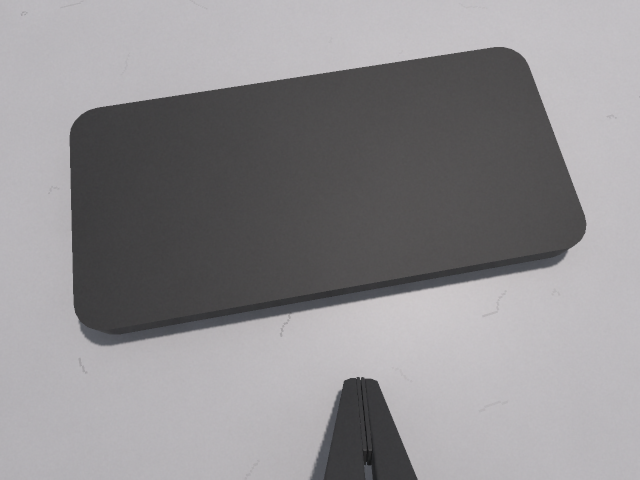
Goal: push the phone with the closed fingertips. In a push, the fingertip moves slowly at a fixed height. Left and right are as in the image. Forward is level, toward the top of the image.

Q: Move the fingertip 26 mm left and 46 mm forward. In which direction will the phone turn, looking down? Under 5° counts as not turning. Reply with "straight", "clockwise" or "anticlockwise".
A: clockwise

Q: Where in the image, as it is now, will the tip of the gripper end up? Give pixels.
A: [263, 215]

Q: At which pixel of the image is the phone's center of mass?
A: [319, 181]

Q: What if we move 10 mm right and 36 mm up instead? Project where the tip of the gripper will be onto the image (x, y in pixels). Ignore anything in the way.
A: [426, 376]

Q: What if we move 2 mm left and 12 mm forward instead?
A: [351, 337]
